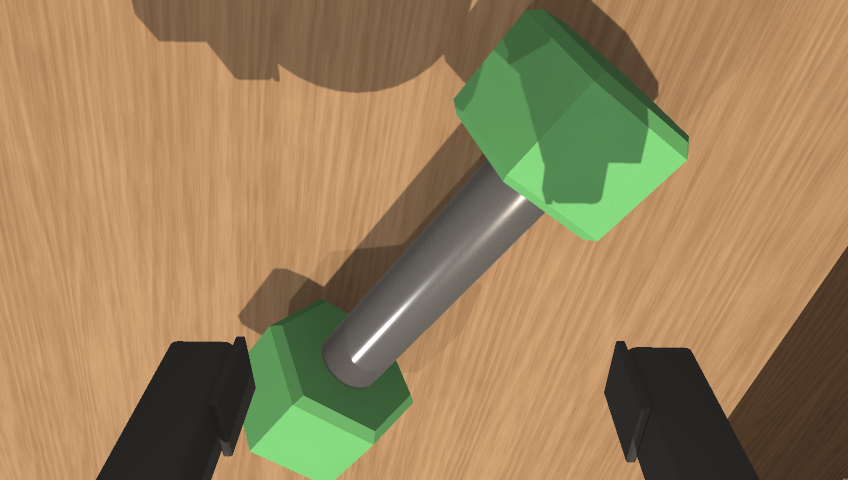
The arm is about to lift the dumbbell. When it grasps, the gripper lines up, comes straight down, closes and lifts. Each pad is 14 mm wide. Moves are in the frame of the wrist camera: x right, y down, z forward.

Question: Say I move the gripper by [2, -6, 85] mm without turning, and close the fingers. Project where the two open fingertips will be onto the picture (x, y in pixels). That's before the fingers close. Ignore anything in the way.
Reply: [332, 290] and [535, 293]

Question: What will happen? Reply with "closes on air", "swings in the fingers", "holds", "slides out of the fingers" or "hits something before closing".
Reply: slides out of the fingers
